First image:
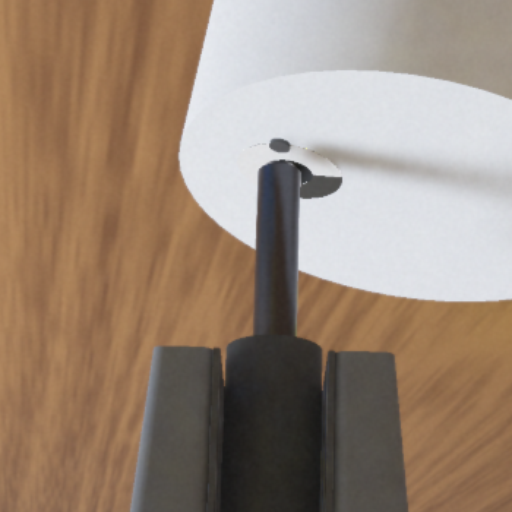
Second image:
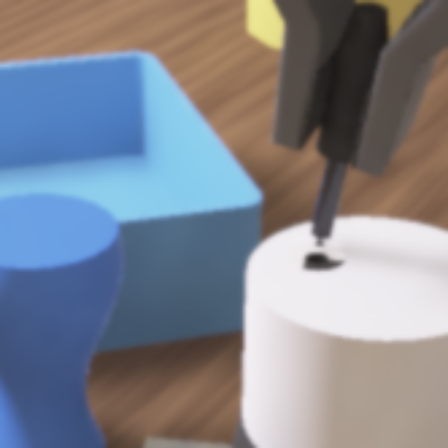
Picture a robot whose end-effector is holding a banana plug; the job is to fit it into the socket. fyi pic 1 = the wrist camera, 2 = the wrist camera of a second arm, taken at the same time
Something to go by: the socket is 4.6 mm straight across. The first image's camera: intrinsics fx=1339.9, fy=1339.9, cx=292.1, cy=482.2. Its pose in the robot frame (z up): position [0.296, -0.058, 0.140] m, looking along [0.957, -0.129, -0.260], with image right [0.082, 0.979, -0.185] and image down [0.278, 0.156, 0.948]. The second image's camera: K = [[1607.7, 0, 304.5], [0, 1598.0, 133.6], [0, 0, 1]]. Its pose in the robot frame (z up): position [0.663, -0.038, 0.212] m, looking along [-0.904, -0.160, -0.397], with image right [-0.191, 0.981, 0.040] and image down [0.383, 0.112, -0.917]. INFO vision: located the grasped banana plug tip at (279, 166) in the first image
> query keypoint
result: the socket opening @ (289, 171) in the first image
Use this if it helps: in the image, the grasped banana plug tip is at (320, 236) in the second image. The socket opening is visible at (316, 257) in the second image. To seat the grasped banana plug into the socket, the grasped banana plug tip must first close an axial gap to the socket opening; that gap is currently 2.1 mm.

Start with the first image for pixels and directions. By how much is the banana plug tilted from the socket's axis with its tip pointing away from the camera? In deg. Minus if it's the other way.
-1.3
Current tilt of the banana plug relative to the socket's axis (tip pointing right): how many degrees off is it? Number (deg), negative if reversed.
-9.6
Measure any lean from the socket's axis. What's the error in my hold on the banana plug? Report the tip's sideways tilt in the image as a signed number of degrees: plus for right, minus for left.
-9.6°
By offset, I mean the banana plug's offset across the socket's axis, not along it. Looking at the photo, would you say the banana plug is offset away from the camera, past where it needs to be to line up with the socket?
No
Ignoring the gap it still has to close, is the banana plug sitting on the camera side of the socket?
Yes
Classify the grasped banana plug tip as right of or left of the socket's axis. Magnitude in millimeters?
left, 1 mm
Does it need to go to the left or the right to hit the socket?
right
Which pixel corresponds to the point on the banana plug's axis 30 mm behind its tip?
(270, 479)
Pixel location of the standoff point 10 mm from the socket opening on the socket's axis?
(270, 265)
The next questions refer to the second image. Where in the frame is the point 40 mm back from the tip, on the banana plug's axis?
(365, 39)
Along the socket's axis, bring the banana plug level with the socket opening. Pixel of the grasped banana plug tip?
(320, 246)
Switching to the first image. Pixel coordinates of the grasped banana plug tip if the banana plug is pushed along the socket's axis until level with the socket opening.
(283, 147)
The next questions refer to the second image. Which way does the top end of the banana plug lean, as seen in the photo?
Right
